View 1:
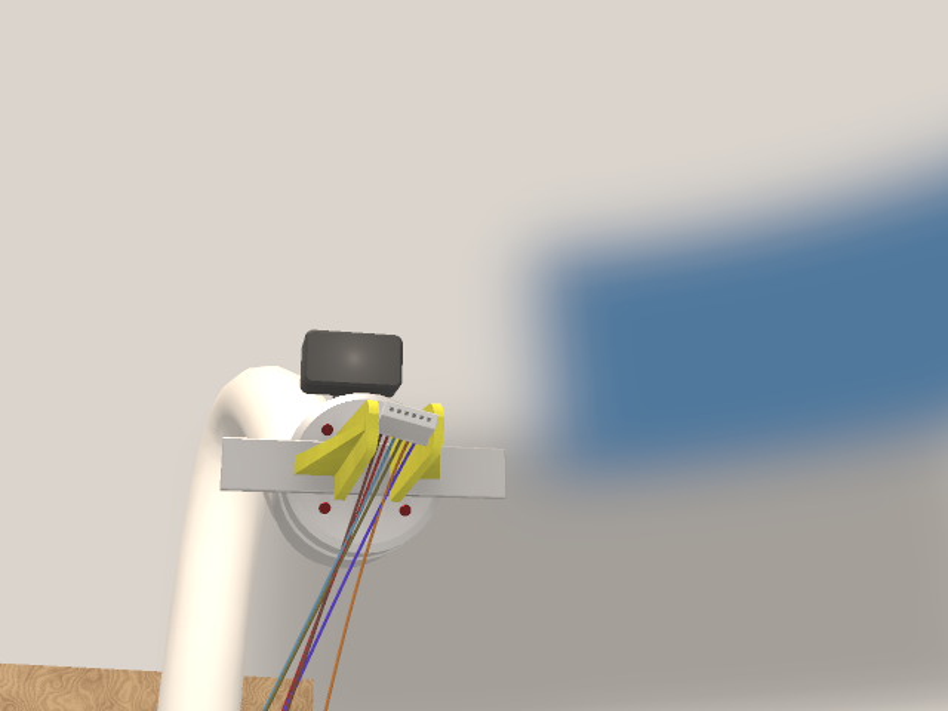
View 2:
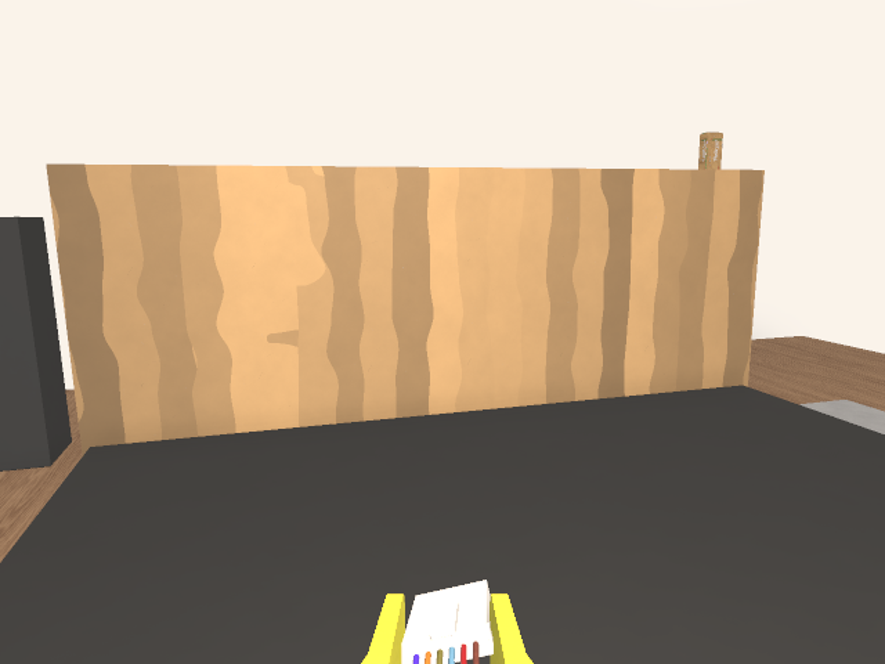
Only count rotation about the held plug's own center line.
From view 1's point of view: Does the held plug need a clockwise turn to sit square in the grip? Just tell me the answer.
no

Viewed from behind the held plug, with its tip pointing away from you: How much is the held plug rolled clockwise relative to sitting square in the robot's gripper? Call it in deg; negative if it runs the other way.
-14

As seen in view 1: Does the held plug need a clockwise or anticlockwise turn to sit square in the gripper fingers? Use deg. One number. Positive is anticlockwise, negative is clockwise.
14
